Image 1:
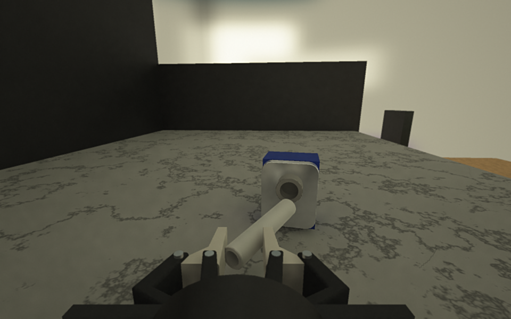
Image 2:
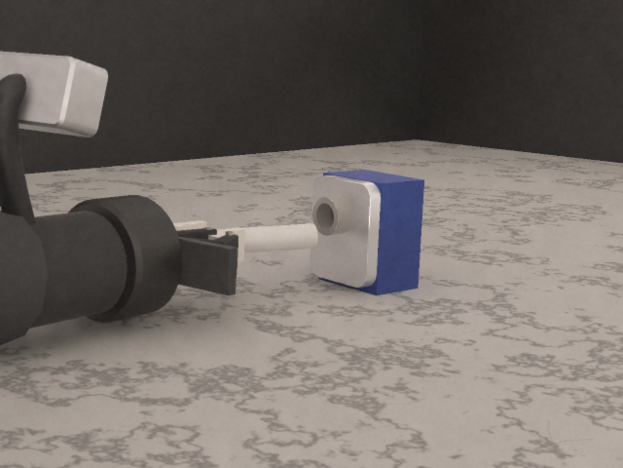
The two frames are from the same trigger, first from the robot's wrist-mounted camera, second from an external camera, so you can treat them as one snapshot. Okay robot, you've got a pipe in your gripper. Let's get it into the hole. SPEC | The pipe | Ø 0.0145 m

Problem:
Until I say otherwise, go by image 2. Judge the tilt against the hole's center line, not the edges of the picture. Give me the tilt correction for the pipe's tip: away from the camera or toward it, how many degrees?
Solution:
Away from the camera, 21°

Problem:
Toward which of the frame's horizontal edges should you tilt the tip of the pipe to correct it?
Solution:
Toward the top edge

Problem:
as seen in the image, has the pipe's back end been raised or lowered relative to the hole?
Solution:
it's been raised.

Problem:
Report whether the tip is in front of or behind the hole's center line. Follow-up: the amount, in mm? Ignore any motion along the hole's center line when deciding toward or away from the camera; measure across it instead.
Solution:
2.7 mm behind
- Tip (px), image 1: [287, 207]
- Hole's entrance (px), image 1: [289, 190]
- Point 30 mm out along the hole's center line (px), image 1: [286, 206]
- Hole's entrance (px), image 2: [325, 216]
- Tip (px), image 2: [313, 235]
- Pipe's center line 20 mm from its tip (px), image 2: [281, 238]
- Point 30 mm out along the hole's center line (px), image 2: [286, 220]
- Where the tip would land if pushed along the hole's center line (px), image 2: [324, 234]
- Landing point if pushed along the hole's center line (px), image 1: [288, 202]
